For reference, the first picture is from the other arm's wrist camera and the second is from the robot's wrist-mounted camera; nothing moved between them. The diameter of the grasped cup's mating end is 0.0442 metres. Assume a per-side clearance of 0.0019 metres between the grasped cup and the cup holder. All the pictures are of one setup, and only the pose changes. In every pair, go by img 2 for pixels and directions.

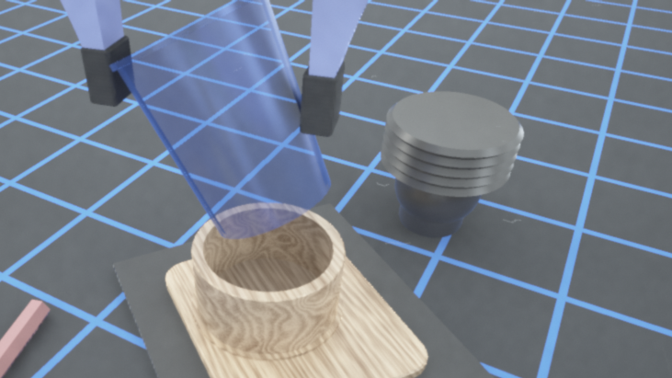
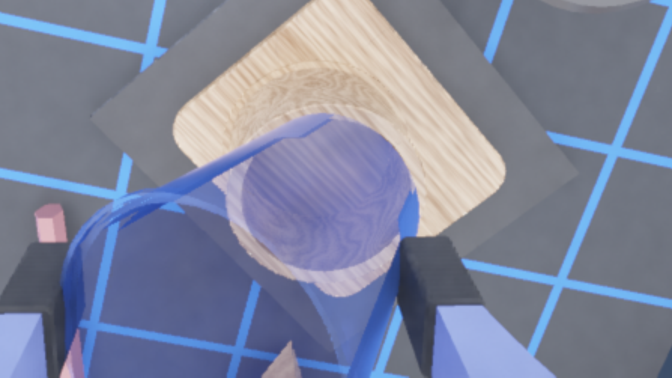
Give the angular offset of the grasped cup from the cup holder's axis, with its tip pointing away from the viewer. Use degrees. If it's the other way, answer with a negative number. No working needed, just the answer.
14

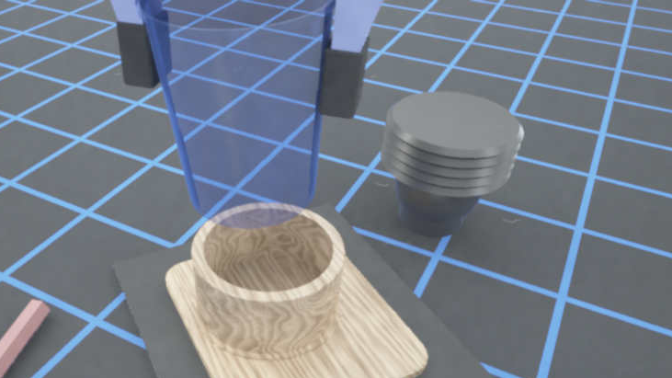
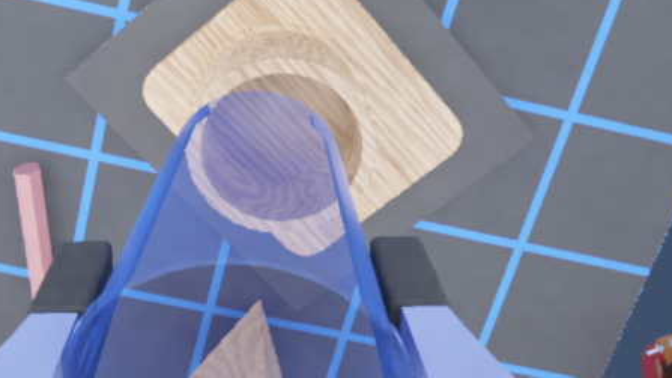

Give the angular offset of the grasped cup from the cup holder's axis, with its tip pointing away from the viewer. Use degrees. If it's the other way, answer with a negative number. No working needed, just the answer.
-3

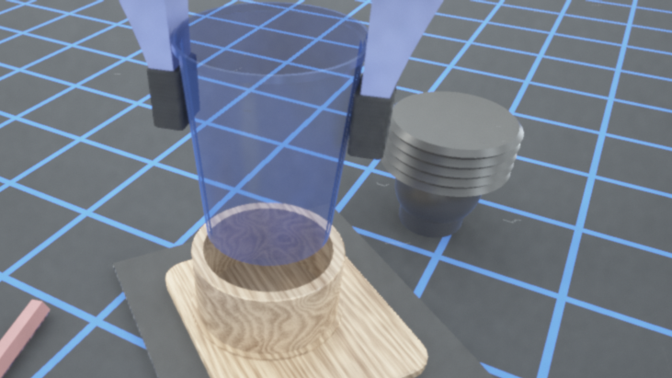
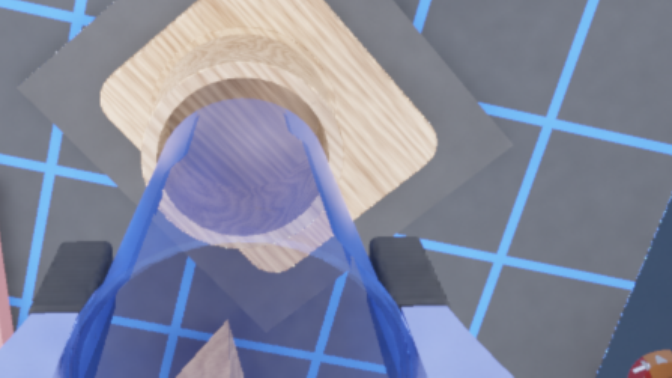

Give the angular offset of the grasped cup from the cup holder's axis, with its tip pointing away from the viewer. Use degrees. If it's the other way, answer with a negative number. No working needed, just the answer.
0

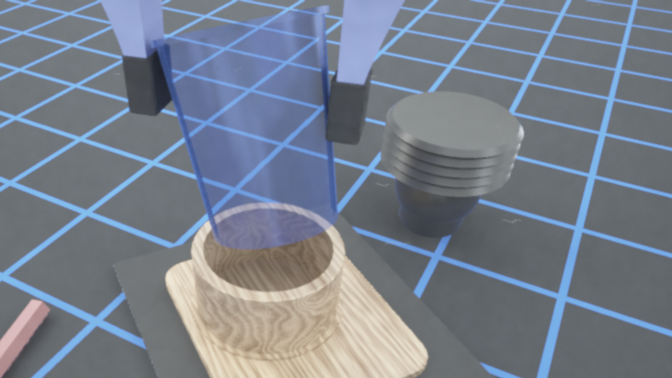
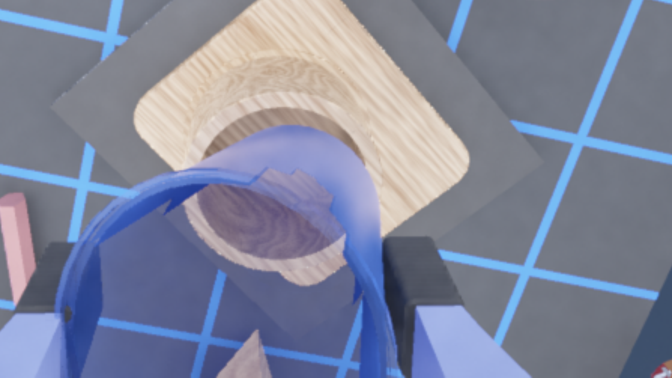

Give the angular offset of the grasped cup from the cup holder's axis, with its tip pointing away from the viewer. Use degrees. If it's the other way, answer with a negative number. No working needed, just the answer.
17

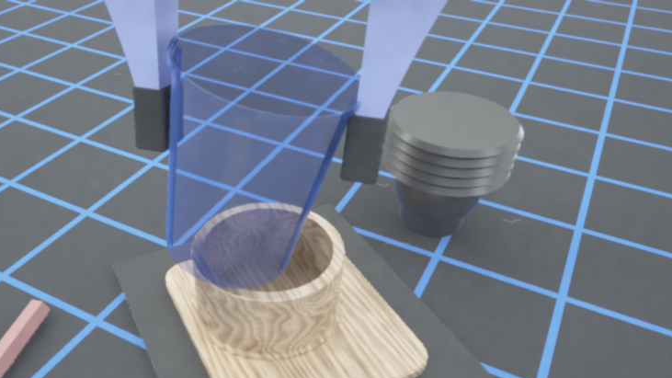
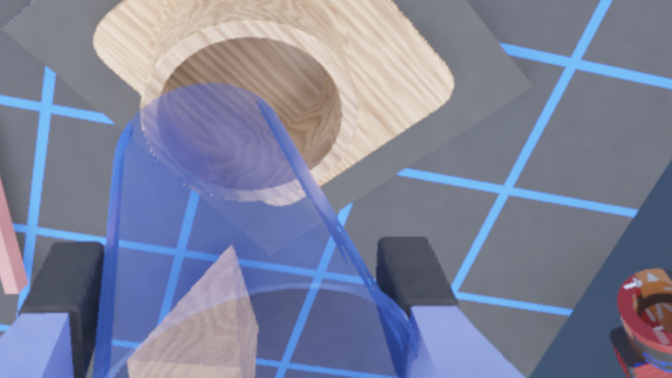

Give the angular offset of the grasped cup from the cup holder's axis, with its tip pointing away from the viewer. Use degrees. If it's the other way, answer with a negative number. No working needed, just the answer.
3

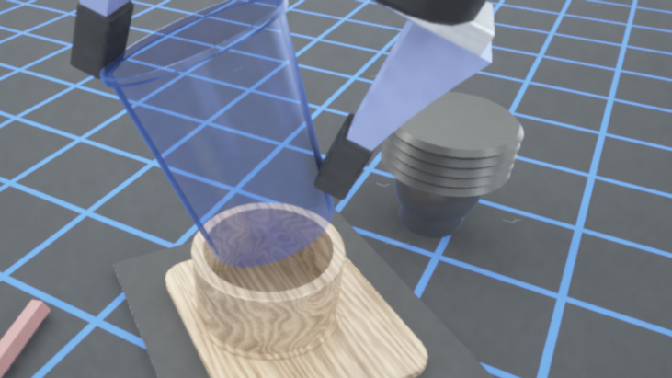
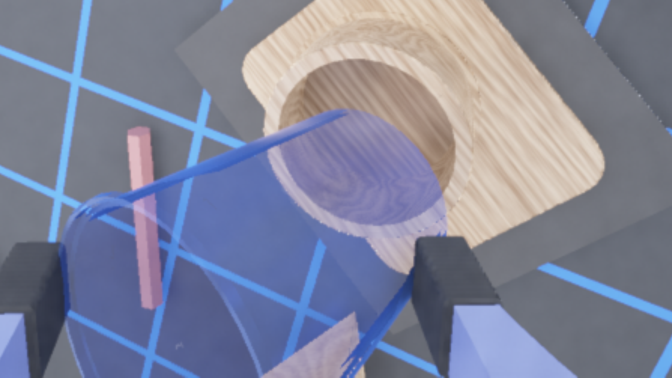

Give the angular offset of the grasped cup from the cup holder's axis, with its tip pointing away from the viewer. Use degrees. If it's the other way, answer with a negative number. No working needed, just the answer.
-6
